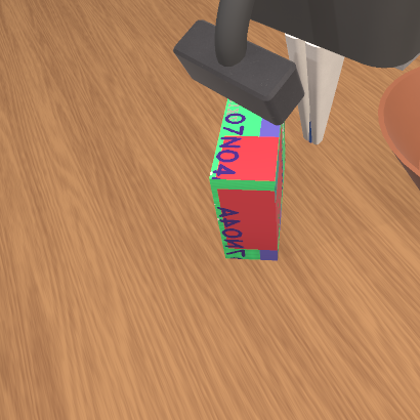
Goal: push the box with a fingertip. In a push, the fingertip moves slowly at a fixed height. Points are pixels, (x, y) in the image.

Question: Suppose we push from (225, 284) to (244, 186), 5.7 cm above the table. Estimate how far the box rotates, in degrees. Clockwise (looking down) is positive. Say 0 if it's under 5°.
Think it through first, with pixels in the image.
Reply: In the image, it goes mostly up.
The center of mass is at (255, 168). Projected to the push's height, it's at (252, 140).
The push's line passes through the center of mass.
Pushing up, through the center of mass, slides it with almost no turn.
Answer: 0
